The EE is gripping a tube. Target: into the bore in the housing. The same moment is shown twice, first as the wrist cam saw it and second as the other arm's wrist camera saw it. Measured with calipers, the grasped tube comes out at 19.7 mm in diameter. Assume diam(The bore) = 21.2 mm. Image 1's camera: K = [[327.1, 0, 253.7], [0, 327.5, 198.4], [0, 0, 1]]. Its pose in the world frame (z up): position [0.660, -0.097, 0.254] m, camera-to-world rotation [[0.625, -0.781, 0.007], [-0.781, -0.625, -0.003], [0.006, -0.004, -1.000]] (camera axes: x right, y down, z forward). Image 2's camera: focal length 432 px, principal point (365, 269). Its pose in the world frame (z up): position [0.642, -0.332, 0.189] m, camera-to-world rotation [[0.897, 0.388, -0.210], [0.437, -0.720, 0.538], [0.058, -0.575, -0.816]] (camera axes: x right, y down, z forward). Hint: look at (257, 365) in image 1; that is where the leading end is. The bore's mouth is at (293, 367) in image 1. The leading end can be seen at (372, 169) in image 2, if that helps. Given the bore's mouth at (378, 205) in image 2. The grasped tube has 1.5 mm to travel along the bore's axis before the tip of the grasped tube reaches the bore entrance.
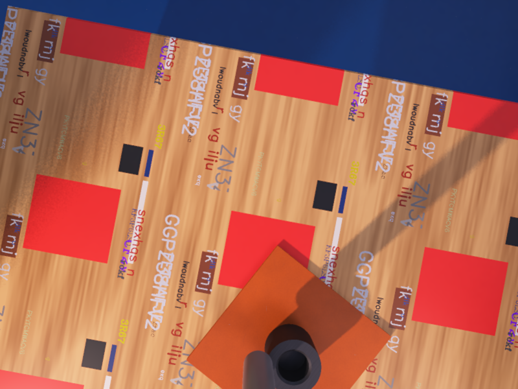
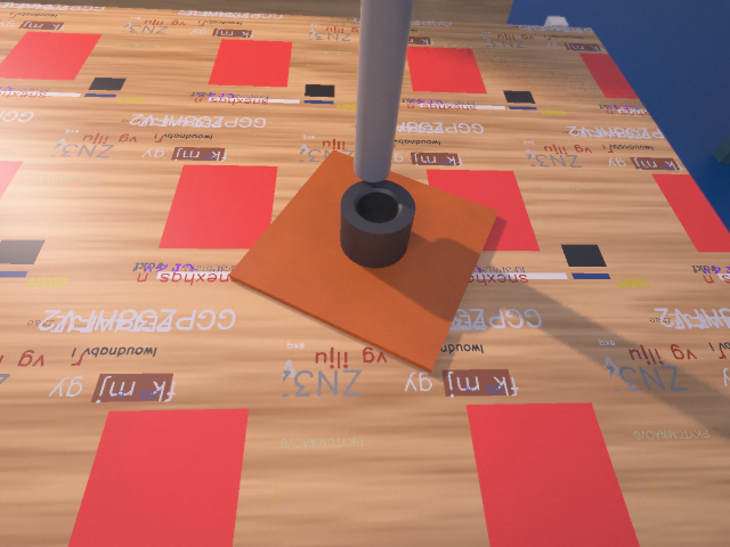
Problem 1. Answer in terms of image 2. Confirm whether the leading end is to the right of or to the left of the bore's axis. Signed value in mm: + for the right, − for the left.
-5.1
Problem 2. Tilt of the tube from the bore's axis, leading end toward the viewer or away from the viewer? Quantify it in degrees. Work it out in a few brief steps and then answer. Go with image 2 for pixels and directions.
Leading end at (372, 169)
50 mm back along its center line: (380, 81)
If it were straight, that would be at (380, 81)
The difference has a component of 0.0 px away from the viewer
At about 1.3 px/mm, that's 0.0 / 1.3 = 0.0 mm
Its rear end leans asin(0.0 / 50) = 0° that way
Answer: 0 deg
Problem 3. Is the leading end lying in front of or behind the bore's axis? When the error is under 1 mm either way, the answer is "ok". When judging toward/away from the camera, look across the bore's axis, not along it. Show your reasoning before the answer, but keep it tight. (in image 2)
Image 2: leading end at (372, 169), bore at (378, 205)
Image 1: leading end at (257, 365), bore at (293, 367)
Let g be the gap along the axis, d the offset away from image 2's camera, and s the offset to the right in image 2
s ≈ -5.1 mm
In image 2 it looks 18.2 mm out along the axis: 0.69 g + 0.72 d + 0.01 s = 18.2
In image 1 it looks -6.5 mm out along the axis: 0.47 g - 0.46 d - 0.75 s = -6.5
Solving: g = 1.5 mm, d = 23.9 mm
Answer: Behind
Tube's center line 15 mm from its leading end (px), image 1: (258, 377)
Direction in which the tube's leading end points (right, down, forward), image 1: [-0.01, 0.00, 1.00]
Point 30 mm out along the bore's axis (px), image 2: (383, 157)
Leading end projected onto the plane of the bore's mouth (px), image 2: (371, 171)
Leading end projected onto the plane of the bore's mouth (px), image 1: (257, 363)
